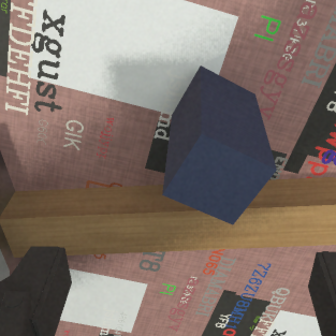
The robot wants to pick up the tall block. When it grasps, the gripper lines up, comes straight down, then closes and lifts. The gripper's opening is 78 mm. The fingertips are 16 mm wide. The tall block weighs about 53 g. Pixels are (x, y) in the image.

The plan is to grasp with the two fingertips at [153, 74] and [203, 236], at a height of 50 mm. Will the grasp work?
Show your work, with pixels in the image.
Way in: clear.
The fingers overlap it by 14 mm from their tips.
They meet a corner or a slope.
That's too steep for friction to hold.
Answer: No.
